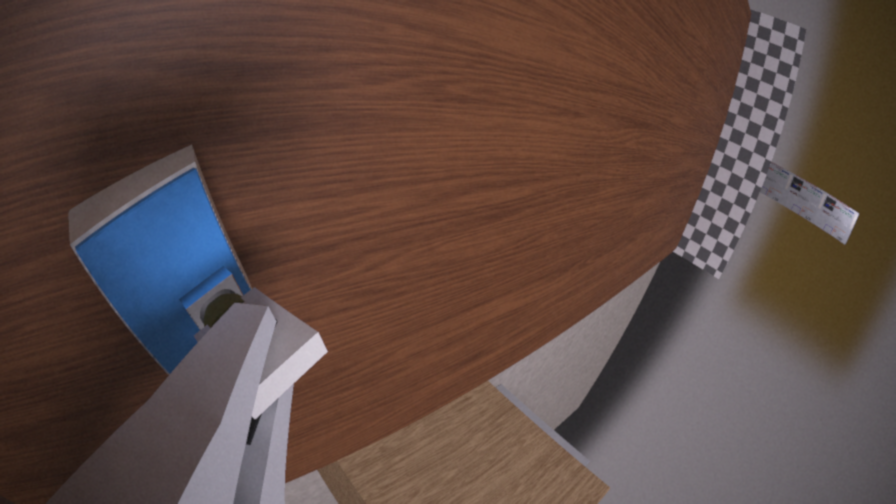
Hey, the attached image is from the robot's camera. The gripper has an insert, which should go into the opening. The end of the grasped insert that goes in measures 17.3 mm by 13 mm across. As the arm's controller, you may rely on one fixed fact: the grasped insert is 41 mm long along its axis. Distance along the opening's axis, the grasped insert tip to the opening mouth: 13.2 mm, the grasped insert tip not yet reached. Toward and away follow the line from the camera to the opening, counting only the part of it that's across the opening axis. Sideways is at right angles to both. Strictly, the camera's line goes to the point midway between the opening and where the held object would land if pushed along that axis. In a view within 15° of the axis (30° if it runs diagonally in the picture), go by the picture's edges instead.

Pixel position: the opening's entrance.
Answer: [219, 308]
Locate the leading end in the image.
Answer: [220, 309]
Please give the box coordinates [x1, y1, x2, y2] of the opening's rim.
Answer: [200, 289, 238, 327]
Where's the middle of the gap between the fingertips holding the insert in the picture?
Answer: [268, 329]
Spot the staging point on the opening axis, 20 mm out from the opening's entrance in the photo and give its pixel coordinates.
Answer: [243, 334]
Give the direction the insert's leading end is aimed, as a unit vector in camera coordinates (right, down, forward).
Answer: [-0.83, -0.34, 0.45]
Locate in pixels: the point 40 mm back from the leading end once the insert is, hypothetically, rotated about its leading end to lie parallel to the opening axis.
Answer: [284, 374]
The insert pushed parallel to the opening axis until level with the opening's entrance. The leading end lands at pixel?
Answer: [205, 292]
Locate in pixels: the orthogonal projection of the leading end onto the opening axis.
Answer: [234, 325]
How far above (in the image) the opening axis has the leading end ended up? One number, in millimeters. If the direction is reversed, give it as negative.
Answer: 0.0
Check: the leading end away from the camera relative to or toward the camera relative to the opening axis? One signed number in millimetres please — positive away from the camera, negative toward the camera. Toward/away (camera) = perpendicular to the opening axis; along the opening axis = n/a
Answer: -9.7
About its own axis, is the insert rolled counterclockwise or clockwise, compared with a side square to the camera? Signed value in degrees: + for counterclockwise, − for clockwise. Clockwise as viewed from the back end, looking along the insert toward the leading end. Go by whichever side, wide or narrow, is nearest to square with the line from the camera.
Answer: -8
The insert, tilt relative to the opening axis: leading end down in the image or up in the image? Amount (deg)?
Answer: 0 degrees
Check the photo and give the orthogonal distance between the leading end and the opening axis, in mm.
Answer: 9.7 mm
